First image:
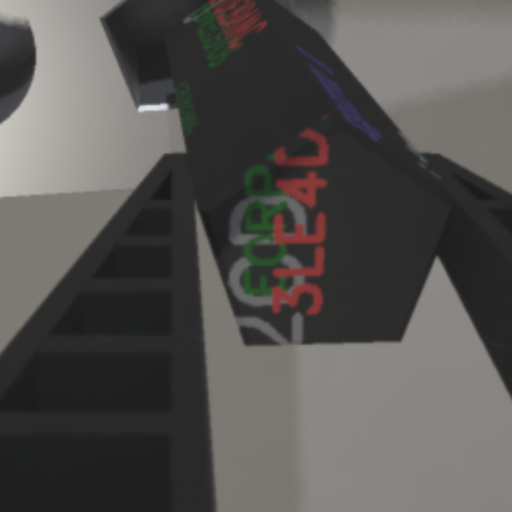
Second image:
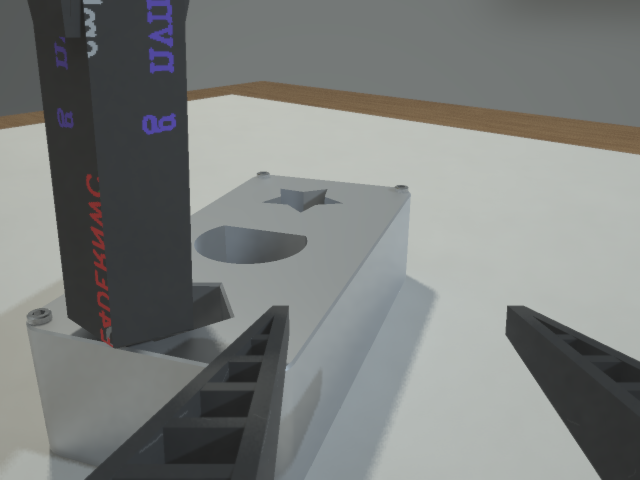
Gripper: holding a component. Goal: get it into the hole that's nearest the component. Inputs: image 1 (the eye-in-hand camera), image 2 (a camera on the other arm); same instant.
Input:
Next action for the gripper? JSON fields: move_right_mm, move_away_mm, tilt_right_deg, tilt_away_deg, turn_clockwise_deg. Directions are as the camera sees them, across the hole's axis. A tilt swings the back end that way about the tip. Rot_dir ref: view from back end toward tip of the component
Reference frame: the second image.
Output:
{"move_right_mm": 10.5, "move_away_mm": 7.9, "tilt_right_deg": -2, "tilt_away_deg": 2, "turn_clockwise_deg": -3}

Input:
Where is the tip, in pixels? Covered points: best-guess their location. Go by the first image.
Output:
(240, 56)

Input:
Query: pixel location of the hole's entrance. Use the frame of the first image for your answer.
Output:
(186, 40)

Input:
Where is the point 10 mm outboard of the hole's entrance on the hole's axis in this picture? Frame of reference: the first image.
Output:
(189, 52)

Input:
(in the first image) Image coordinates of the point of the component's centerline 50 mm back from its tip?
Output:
(271, 122)

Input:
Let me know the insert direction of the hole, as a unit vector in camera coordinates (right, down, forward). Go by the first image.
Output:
[-0.05, -0.29, 0.95]

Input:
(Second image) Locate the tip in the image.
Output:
(137, 316)

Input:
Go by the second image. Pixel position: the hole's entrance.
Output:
(172, 306)

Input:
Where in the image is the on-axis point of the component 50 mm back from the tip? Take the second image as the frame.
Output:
(126, 149)

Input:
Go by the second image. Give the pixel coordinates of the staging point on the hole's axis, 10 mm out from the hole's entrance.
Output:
(170, 276)

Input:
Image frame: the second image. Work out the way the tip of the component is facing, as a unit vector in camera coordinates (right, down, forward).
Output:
[-0.05, 0.92, 0.39]

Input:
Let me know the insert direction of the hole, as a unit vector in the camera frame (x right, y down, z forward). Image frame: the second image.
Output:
[0.00, 0.93, 0.37]

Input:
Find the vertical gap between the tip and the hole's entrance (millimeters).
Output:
2 mm

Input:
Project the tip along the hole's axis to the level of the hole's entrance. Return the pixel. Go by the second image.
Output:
(138, 322)

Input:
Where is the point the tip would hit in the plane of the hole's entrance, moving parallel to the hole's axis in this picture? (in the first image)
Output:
(239, 53)

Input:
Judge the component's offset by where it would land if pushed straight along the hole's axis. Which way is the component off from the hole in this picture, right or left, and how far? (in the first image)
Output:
Right, 11 mm
